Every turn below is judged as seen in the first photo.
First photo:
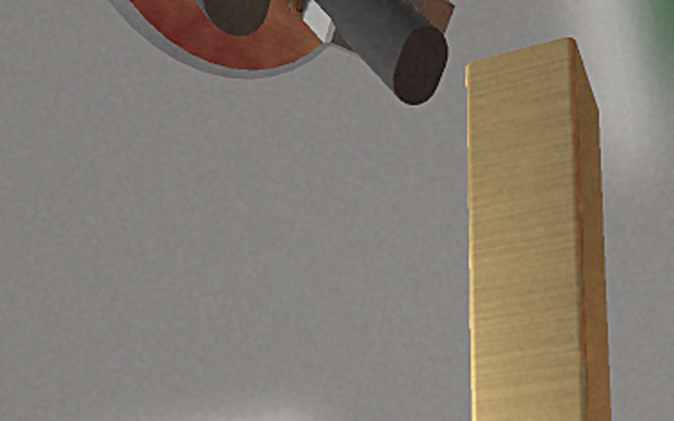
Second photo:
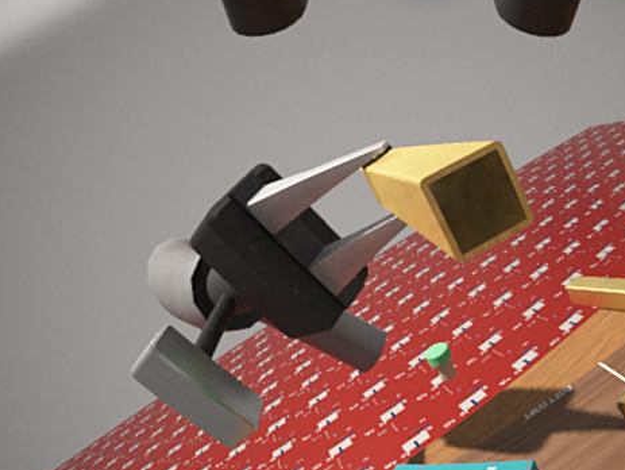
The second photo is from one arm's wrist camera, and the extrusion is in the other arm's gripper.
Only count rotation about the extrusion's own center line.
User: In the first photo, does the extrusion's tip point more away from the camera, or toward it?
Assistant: away

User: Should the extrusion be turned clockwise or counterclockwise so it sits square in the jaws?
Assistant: clockwise
